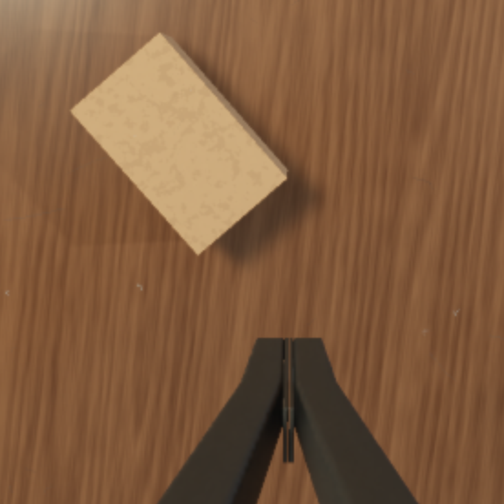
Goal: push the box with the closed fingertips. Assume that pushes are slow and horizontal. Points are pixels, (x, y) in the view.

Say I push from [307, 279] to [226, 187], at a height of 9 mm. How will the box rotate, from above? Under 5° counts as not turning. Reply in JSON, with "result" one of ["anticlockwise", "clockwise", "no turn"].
{"result": "no turn"}
